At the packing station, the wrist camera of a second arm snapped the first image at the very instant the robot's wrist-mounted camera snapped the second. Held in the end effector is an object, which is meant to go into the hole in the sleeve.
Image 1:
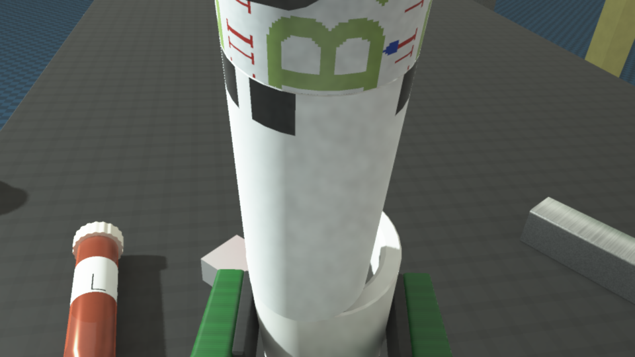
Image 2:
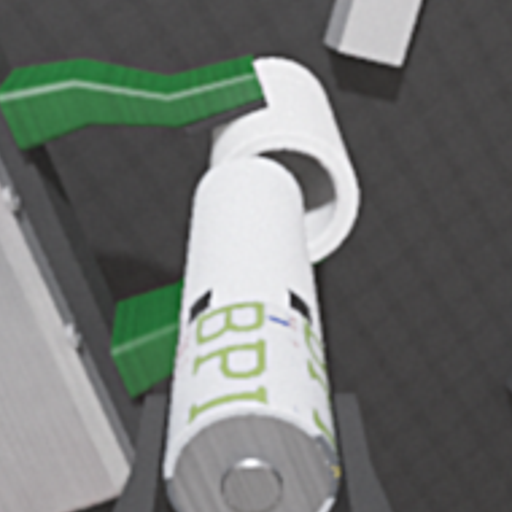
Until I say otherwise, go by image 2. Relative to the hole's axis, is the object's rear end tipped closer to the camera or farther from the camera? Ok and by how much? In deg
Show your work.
If it were straight, the object would be seen about 25° from end-on
It's seen about 27° from end-on
Its rear end leans 27 - 25 = 2° farther from the camera, so its tip points closer to the camera
=> 2° farther
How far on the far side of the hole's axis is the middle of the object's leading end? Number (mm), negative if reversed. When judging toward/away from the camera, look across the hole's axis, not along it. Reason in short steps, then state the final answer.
Image 2: tip at (248, 205), hole at (283, 201)
Image 1: tip at (308, 267), hole at (323, 244)
Let g be the gap along the axis, d the offset away from image 2's camera, and s the offset to the right in image 2
s ≈ -7.0 mm
In image 2 it looks -0.2 mm out along the axis: 0.41 g + 0.91 d + 0.04 s = -0.2
In image 1 it looks -4.0 mm out along the axis: 0.57 g - 0.2 d + 0.8 s = -4.0
Solving: g = 2.5 mm, d = -1.0 mm
=> -1.0
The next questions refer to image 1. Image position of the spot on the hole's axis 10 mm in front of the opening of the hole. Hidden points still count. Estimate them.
(324, 212)
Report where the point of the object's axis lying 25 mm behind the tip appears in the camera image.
(313, 175)
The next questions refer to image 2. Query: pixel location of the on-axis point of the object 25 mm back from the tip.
(249, 274)
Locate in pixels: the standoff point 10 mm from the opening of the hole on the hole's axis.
(286, 223)
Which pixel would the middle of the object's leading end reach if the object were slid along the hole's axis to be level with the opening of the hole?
(248, 200)
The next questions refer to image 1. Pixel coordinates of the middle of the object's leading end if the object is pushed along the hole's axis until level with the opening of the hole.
(308, 274)
